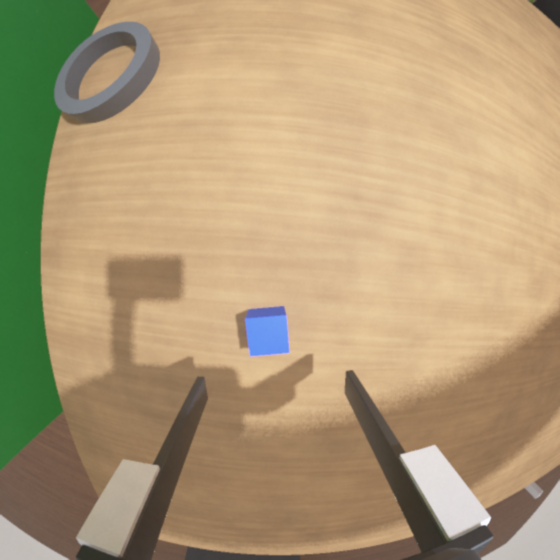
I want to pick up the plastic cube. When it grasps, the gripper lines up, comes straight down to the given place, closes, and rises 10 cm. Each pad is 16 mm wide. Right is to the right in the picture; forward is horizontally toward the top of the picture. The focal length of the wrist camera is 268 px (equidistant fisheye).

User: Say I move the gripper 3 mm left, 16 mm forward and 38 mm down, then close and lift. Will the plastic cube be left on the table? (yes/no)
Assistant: no

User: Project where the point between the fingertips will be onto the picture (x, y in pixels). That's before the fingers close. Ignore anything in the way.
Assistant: [269, 339]

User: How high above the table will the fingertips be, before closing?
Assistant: 14 mm
